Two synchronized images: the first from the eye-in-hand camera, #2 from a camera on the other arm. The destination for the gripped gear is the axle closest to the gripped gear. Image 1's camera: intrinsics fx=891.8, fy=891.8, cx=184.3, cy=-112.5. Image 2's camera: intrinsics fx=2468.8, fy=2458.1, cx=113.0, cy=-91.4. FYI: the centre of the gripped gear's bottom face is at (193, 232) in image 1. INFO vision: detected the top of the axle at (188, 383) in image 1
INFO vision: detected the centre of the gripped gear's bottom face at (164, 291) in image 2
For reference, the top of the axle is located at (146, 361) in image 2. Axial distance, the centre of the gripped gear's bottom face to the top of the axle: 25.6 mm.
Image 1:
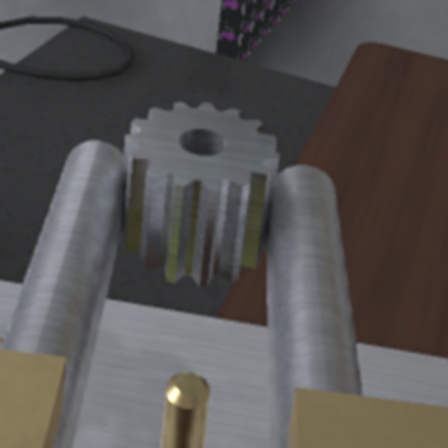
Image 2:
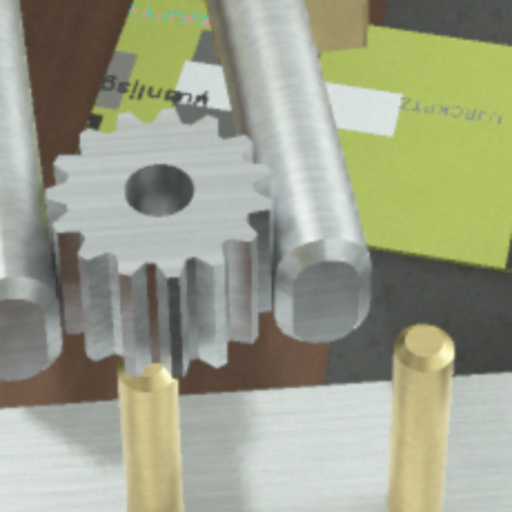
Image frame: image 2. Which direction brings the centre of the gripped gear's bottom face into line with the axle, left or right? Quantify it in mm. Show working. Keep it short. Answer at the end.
Lower end at (164, 291), axle at (146, 361)
Gap along the axis ≈ 25.6 mm
Pushed straight on, it lands at (170, 413)
Its miss has a component of 20.9 px right
Scale that way ≈ 7.35 px/mm
Offset = 20.9 / 7.35 = 2.8 mm
=> left, 2.8 mm

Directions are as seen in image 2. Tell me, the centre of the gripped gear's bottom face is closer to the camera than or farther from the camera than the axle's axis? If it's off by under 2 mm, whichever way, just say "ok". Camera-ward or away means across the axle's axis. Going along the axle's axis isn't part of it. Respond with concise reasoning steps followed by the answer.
Image 2: lower end at (164, 291), axle at (146, 361)
Image 1: lower end at (193, 232), axle at (188, 383)
Let g be the gap along the axis, d the offset away from image 2's camera, and s the offset to the right in image 2
s ≈ 2.8 mm
In image 2 it looks 8.6 mm out along the axis: 0.62 g + 0.79 d - 0.01 s = 8.6
In image 1 it looks 24.6 mm out along the axis: 0.7 g - 0.71 d + 0.05 s = 24.6
Solving: g = 25.6 mm, d = -9.2 mm
=> closer

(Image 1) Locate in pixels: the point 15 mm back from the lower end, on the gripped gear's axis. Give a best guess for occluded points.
(200, 163)

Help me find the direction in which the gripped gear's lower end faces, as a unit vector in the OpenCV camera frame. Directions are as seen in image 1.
[-0.08, 0.95, 0.29]

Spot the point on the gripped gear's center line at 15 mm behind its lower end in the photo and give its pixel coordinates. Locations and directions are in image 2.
(160, 213)

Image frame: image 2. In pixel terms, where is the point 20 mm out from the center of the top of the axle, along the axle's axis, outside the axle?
(140, 266)

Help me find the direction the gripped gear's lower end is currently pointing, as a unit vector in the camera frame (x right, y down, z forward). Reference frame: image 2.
[0.05, 0.75, 0.66]

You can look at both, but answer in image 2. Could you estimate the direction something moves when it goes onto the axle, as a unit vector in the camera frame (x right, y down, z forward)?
[0.05, 0.75, 0.66]

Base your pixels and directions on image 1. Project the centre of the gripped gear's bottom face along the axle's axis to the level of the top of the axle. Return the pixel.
(181, 343)
